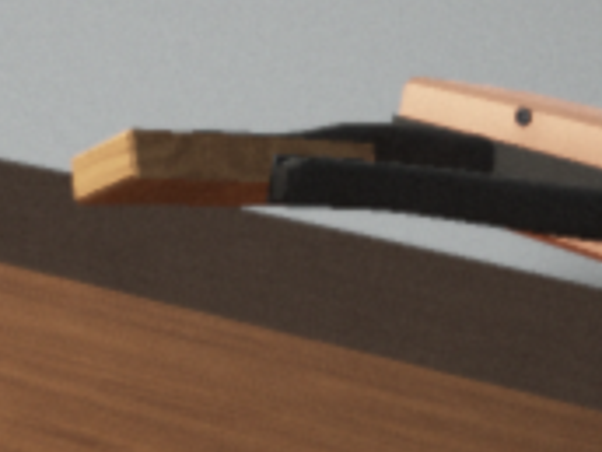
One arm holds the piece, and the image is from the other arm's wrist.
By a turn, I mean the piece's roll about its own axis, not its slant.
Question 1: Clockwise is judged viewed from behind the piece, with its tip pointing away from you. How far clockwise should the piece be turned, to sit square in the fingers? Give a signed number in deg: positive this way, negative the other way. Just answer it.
-26
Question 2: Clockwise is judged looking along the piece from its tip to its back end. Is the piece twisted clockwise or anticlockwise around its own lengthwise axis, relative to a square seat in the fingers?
Anticlockwise
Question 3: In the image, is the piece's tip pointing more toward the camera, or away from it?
Toward
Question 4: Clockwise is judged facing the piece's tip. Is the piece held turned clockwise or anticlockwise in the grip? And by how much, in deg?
Anticlockwise, 26°
